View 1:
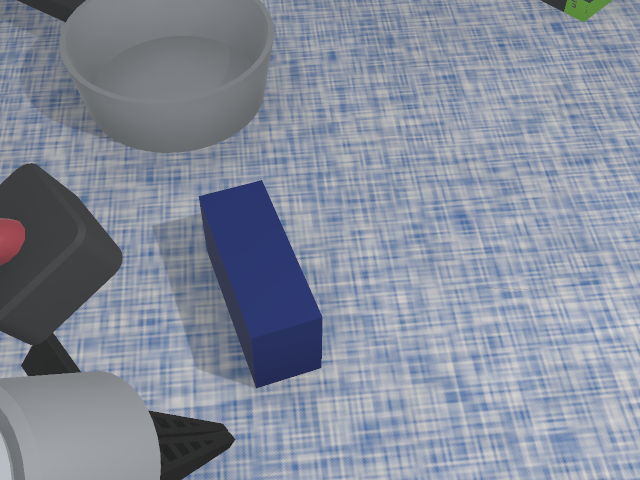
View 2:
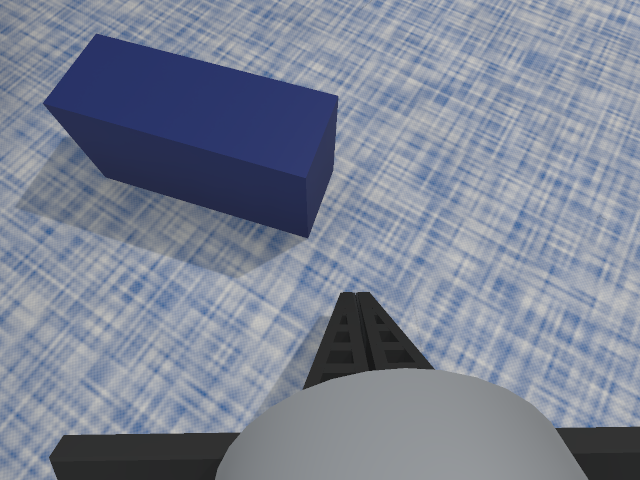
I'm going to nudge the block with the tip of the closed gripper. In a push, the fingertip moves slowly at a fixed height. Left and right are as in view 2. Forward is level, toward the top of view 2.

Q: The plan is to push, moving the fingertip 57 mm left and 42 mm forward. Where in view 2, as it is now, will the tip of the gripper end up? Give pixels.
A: [206, 195]

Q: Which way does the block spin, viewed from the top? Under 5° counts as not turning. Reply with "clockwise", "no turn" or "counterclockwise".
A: no turn
